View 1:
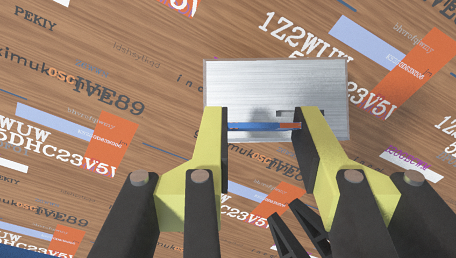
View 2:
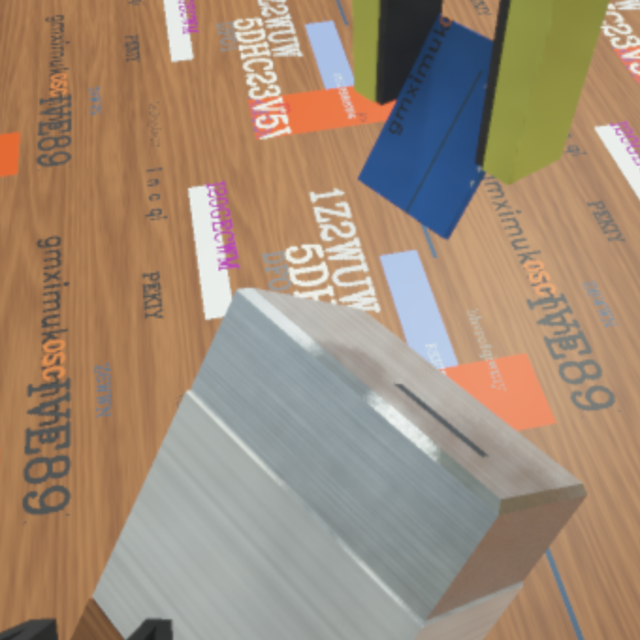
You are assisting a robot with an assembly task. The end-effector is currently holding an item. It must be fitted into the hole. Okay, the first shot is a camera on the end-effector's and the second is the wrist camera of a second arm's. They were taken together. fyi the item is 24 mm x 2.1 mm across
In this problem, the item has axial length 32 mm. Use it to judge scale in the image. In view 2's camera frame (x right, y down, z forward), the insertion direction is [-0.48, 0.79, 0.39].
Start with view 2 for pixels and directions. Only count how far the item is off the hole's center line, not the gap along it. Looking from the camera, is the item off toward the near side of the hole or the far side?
Far side
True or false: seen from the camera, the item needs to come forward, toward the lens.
True
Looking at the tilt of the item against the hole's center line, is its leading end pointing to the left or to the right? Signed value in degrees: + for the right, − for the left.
0
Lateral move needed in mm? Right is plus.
27 mm
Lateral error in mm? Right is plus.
-27 mm
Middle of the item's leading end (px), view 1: (255, 129)
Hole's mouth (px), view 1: (300, 113)
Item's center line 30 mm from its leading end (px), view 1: (264, 125)
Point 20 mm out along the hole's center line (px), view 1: (310, 109)
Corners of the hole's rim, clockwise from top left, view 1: (275, 110), (324, 109), (324, 116), (275, 116)
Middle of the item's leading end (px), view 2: (401, 209)
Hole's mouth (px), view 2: (440, 418)
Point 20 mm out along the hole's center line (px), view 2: (493, 333)
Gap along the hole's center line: 30 mm
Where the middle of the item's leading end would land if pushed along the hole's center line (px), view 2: (329, 345)
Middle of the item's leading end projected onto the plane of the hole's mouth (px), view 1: (250, 131)
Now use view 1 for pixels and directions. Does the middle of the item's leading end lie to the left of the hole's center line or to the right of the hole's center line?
Left
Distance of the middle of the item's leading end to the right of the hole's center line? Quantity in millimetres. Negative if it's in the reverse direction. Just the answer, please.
-26
